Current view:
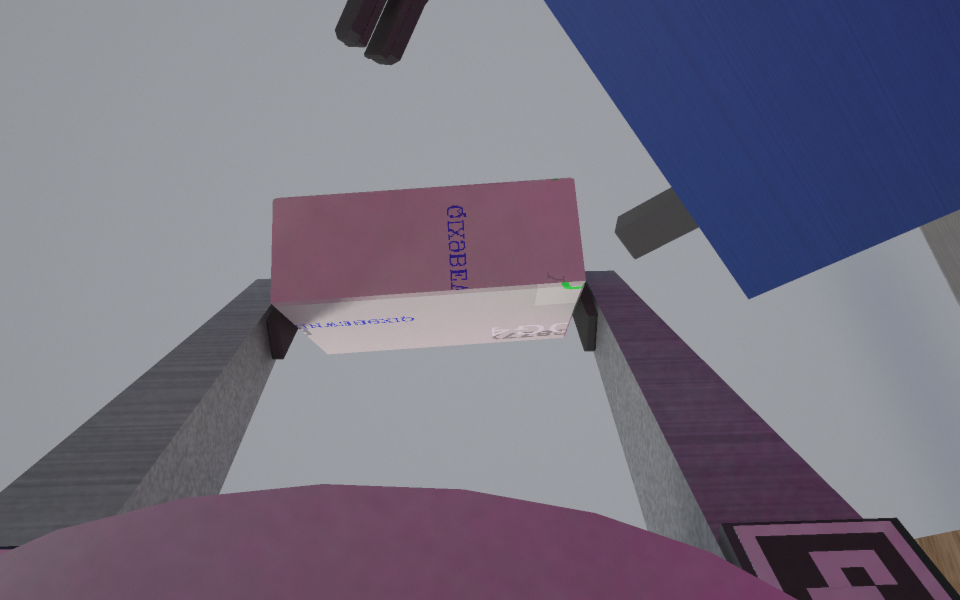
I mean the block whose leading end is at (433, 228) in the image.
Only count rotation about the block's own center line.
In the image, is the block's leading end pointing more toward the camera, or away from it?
Away
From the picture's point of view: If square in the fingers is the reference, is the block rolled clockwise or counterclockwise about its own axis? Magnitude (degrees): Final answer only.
1.7 degrees counterclockwise
